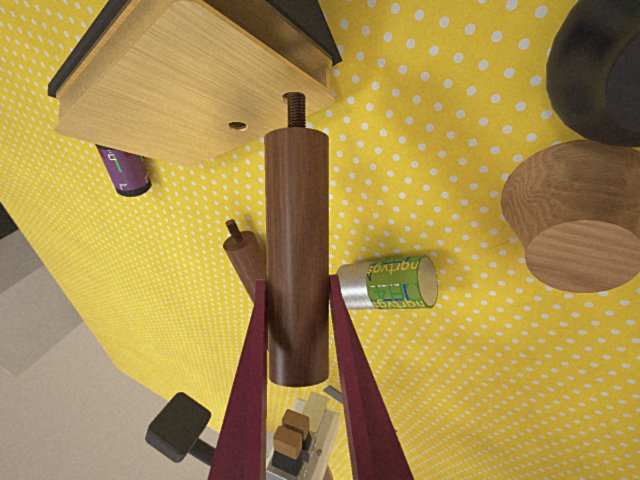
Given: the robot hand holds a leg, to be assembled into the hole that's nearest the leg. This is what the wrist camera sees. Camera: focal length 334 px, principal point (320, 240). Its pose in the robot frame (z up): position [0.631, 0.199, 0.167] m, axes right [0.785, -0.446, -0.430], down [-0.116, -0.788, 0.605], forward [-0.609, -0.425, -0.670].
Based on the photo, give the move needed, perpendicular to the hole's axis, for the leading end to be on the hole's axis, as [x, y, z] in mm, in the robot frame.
[-10.4, -6.2, -7.1]
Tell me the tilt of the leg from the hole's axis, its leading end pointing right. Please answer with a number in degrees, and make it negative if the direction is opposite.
1.9
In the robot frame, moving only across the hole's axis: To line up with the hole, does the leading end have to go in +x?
no
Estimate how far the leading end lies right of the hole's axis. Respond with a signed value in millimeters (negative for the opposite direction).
1.6
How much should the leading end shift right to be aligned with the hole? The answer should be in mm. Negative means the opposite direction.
-1.6
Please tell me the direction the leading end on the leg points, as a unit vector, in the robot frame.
[0.08, 0.78, -0.63]
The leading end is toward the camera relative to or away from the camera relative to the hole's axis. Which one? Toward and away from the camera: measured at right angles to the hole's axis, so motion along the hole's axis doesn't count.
toward
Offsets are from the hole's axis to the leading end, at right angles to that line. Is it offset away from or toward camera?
Toward
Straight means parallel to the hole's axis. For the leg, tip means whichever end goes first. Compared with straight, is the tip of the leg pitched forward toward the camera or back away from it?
The tip is pitched forward toward the camera.
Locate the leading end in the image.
(296, 96)
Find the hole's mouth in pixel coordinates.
(292, 98)
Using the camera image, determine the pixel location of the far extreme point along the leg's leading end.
(296, 100)
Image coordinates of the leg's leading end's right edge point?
(305, 96)
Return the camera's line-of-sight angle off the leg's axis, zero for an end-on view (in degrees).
64.3°
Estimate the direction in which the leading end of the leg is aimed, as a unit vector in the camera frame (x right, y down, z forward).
[-0.01, -1.00, 0.04]
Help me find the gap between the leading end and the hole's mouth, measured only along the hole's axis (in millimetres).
7.0 mm
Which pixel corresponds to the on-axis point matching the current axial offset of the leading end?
(293, 112)
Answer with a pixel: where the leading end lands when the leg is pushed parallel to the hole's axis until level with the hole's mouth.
(295, 80)
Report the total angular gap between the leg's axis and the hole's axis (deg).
5.2°
